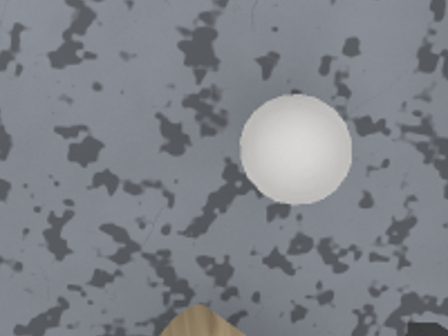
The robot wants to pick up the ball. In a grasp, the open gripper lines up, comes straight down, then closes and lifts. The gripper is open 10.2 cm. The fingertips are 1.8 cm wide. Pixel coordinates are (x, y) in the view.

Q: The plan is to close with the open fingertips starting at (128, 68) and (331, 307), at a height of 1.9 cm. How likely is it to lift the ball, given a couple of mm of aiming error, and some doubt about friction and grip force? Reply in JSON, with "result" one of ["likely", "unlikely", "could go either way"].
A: {"result": "unlikely"}
